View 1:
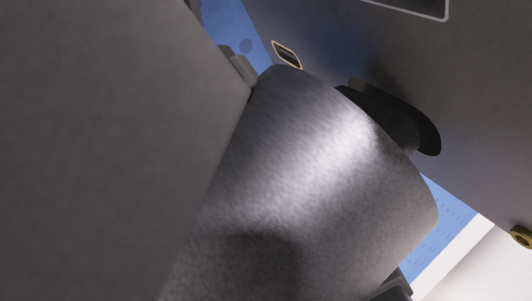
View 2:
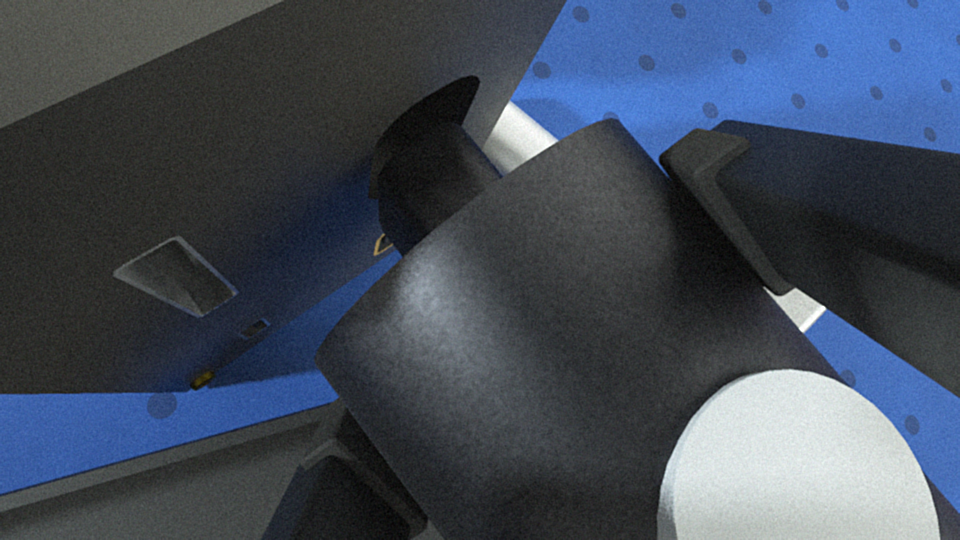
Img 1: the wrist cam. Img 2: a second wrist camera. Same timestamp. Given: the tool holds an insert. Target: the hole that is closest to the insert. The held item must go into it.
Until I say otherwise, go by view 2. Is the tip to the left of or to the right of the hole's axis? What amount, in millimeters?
left, 3.8 mm
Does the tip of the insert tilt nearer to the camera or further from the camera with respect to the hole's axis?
further
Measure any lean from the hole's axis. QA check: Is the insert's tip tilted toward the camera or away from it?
The tip is tilted 4.6° away from the camera.
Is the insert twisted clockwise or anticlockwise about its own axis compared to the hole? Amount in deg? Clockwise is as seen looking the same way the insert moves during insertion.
anticlockwise, 1.9°
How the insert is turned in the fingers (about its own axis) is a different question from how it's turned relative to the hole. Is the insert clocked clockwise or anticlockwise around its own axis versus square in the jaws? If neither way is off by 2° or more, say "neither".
clockwise
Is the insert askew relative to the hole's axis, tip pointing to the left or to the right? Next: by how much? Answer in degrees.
left, 1.6°
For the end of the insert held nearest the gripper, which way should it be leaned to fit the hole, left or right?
left
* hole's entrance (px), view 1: (389,115)
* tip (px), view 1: (374,114)
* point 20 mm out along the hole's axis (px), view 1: (335,160)
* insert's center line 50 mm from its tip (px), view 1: (239,243)
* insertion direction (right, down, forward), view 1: [0.77, -0.63, 0.06]
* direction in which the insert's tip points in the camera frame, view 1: [0.73, -0.67, 0.12]
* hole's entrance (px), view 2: (419,145)
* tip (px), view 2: (415,179)
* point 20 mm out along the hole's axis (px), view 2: (496,246)
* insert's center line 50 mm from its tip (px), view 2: (623,439)
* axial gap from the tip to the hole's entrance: 4.0 mm
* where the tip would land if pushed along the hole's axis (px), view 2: (399,159)
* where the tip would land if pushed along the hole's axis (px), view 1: (385,104)
